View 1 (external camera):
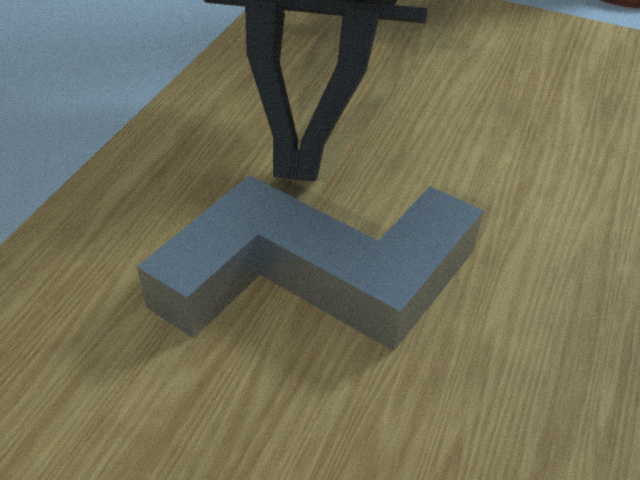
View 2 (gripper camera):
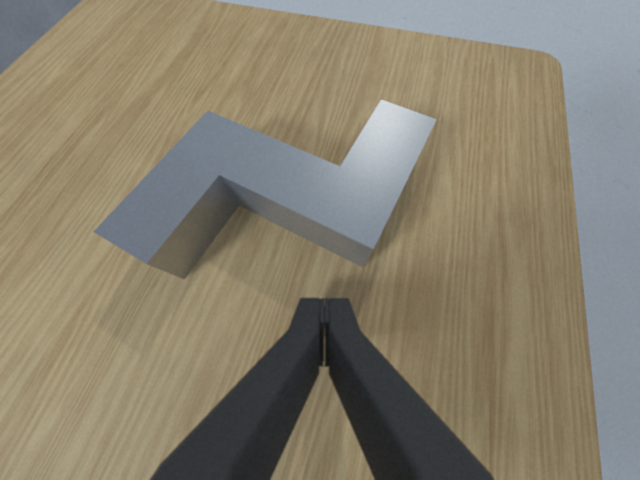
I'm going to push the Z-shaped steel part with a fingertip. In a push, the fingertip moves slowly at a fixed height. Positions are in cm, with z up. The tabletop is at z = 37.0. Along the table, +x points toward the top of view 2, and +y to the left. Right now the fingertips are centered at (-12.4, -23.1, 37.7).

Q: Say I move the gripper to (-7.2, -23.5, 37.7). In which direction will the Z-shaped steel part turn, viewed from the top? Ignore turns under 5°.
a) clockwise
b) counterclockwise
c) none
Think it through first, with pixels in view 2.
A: The push goes from (324, 318) to (330, 207).
In view 2, it goes mostly up.
The center of mass is at (284, 188). Projected to the push's height, it's at (286, 195).
The push's line passes right of the center of mass.
Pushing up, right of the center of mass, turns it counterclockwise.
Answer: b

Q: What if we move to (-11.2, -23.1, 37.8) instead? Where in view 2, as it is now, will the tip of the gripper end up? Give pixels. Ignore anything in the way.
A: (324, 288)

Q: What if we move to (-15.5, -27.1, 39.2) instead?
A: (455, 423)

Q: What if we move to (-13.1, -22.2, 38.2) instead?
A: (298, 337)

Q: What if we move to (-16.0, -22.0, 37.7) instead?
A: (294, 423)
